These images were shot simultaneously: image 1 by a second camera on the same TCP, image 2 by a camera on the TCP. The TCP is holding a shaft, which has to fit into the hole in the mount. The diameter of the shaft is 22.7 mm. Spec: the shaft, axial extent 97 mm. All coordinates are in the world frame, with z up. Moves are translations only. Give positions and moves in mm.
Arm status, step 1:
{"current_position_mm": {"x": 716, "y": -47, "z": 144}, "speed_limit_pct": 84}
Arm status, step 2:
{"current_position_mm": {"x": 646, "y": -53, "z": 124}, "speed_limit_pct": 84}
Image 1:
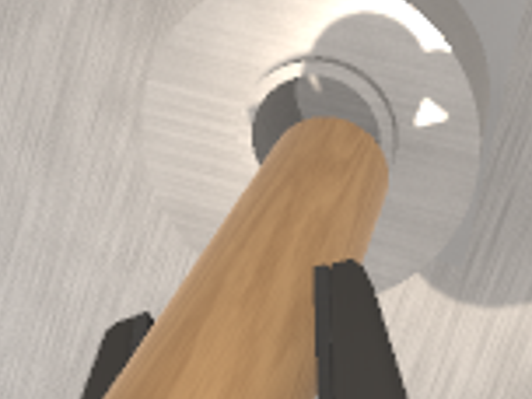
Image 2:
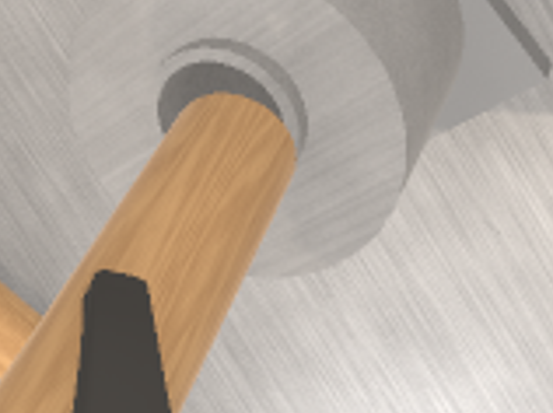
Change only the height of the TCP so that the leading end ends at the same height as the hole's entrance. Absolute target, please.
{"x": 646, "y": -53, "z": 118}
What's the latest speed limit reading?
84%
